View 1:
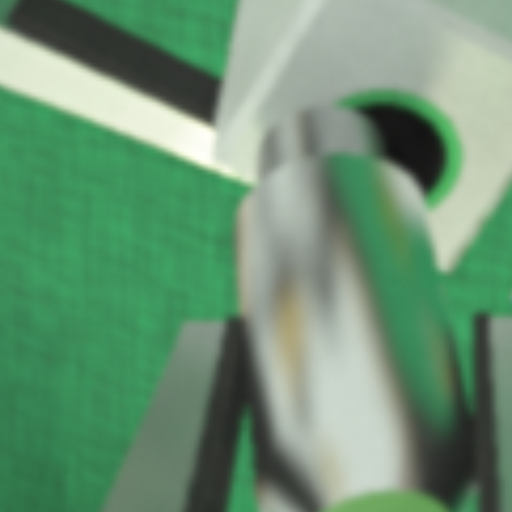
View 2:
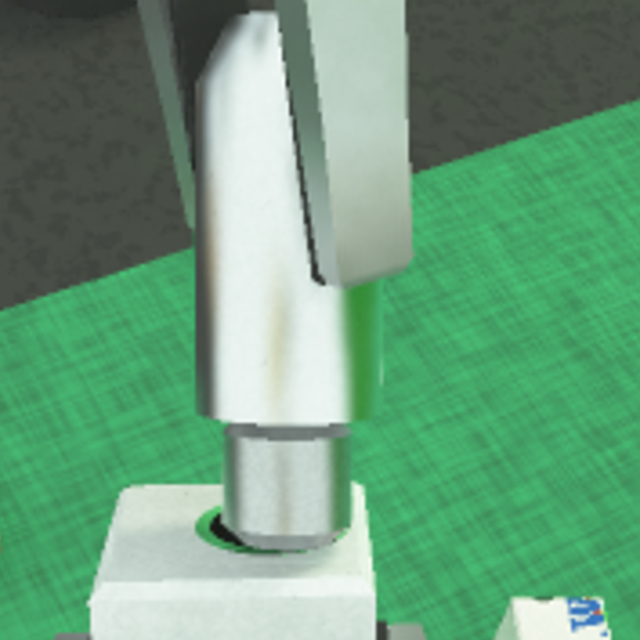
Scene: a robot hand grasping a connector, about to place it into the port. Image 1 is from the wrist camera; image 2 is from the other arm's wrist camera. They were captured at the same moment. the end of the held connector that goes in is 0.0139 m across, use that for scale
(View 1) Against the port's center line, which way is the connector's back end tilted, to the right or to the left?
right
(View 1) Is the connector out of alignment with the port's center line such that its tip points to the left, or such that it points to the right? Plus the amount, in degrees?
left, 9°
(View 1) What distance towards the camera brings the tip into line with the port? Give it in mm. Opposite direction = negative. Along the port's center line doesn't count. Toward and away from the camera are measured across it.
-1.6
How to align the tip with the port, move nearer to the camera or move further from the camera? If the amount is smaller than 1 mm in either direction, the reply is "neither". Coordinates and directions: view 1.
further
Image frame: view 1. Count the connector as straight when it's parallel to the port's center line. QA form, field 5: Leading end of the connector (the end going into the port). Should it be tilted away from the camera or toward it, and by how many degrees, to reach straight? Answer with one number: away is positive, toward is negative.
6°
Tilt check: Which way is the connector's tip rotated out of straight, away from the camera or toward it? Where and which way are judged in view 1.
The tip is rotated 6° toward the camera.
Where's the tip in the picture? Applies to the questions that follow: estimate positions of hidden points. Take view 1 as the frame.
(318, 145)
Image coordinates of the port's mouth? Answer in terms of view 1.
(383, 157)
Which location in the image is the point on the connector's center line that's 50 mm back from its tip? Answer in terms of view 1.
(371, 499)
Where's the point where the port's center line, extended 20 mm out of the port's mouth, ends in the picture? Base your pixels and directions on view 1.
(379, 263)
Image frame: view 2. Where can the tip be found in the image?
(287, 540)
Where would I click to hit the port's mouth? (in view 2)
(273, 524)
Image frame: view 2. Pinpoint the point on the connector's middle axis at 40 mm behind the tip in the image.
(290, 164)
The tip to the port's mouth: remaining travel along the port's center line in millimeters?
1.0 mm
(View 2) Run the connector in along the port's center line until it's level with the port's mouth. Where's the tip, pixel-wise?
(287, 548)
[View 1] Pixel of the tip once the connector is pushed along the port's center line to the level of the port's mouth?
(319, 141)
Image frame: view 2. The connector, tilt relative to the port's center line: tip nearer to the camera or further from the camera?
nearer
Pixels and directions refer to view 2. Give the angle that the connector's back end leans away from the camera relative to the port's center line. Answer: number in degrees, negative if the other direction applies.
10
